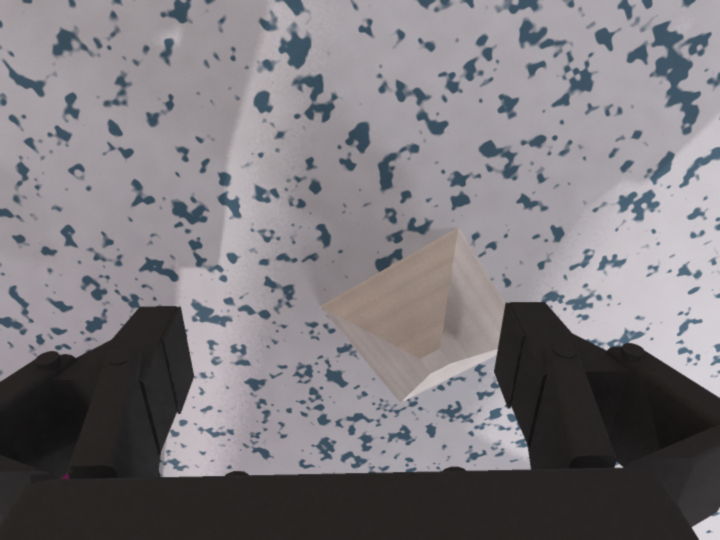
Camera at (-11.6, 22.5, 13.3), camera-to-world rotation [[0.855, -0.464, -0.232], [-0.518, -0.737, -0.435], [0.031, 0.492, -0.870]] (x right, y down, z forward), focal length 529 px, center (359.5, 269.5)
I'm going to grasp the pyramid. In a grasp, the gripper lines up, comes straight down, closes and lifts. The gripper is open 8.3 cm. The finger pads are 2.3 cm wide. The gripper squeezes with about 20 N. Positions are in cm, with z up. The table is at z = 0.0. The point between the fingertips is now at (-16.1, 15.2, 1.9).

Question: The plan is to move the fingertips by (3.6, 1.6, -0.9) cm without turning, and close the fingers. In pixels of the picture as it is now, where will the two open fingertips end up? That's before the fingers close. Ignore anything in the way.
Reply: (268, 213) and (594, 211)

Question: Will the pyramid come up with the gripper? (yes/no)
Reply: no

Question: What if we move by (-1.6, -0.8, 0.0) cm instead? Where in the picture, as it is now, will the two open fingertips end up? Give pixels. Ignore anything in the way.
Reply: (161, 386) and (458, 381)

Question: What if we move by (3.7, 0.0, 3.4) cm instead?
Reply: (295, 365) and (716, 358)

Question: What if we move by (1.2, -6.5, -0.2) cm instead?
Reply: (353, 462) and (612, 457)
